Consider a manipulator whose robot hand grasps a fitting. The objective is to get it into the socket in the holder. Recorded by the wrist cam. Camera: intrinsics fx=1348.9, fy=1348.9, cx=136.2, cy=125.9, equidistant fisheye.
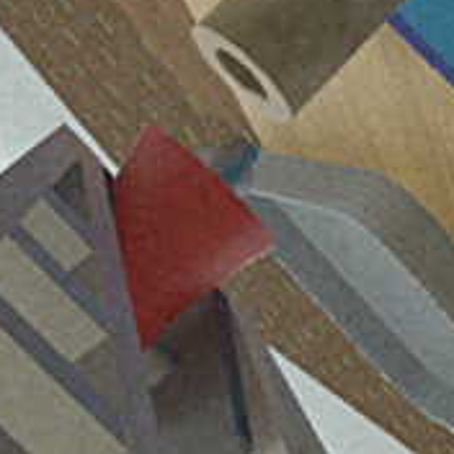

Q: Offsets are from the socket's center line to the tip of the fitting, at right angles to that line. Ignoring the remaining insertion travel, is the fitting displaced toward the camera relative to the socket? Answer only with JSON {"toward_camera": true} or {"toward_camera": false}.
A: {"toward_camera": false}
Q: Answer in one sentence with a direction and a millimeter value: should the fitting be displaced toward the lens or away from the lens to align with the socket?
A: It should be displaced 2 mm toward the lens.
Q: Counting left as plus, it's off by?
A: -5 mm
